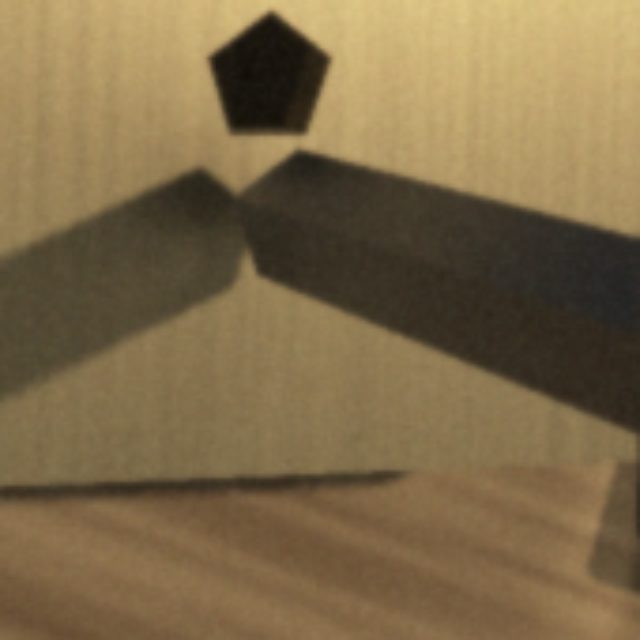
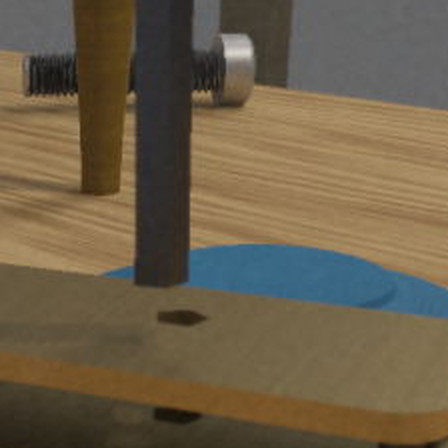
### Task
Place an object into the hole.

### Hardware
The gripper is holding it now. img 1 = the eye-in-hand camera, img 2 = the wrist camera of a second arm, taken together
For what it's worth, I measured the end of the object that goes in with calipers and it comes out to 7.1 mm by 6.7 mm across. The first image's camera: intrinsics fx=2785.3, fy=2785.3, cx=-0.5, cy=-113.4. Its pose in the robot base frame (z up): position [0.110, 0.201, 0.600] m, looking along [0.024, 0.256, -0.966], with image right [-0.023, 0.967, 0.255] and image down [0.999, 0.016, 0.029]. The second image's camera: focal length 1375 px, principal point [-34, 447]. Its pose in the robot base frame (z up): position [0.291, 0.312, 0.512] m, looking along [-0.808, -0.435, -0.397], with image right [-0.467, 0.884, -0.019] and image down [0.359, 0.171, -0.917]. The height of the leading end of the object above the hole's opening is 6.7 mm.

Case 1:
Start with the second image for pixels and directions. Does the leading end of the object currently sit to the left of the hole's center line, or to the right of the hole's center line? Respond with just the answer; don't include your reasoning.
Left

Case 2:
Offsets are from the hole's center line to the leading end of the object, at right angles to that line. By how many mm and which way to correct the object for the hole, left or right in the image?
3 mm right

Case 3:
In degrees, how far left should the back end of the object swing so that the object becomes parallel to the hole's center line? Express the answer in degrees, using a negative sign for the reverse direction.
-2

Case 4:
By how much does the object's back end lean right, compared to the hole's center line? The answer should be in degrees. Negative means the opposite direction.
-2

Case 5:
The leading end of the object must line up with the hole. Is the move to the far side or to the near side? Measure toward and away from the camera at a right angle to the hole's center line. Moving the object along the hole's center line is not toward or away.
Far side

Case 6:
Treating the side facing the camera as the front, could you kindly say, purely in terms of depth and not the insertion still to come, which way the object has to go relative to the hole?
Toward the back
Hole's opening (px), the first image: [269, 78]
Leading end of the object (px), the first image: [296, 218]
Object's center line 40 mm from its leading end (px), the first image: [621, 327]
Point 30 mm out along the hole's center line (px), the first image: [501, 142]
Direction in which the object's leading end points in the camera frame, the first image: [-0.21, 0.01, 0.98]
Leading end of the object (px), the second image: [159, 281]
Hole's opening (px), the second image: [180, 317]
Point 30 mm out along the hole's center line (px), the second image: [191, 86]
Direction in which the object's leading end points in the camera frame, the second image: [0.04, 0.94, 0.35]
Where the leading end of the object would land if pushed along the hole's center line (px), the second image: [157, 331]
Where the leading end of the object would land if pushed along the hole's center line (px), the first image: [253, 200]
